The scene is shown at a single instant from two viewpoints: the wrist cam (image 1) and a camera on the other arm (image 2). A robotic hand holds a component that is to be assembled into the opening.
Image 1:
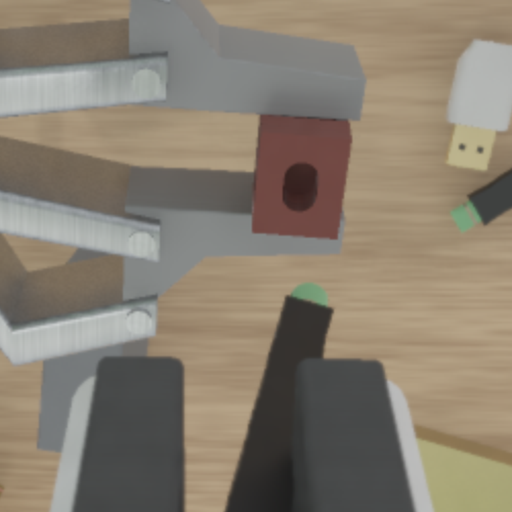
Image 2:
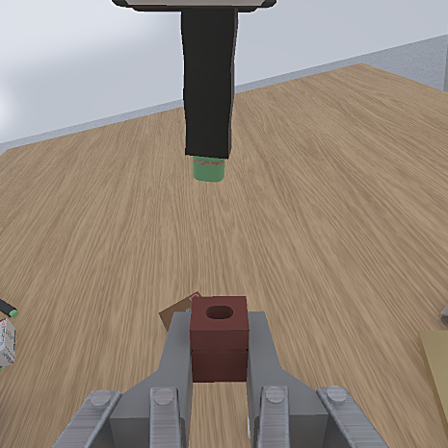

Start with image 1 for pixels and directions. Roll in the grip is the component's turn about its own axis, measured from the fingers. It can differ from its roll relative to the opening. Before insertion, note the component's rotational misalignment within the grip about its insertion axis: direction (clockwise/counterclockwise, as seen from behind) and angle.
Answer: Clockwise, 12°

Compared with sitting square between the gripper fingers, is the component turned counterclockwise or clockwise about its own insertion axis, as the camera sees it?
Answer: Clockwise

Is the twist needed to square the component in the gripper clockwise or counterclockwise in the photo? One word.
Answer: counterclockwise

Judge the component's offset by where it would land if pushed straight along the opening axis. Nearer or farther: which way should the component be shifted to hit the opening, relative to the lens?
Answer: Farther

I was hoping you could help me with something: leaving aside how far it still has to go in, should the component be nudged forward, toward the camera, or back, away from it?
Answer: back

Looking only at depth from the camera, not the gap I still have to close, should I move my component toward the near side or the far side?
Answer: Toward the far side.

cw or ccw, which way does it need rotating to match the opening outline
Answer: ccw

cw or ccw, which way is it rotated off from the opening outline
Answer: cw

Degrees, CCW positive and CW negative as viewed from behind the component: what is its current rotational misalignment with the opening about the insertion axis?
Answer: -9°

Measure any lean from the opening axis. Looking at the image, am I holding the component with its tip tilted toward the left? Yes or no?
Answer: No

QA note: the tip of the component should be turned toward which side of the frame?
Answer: Left
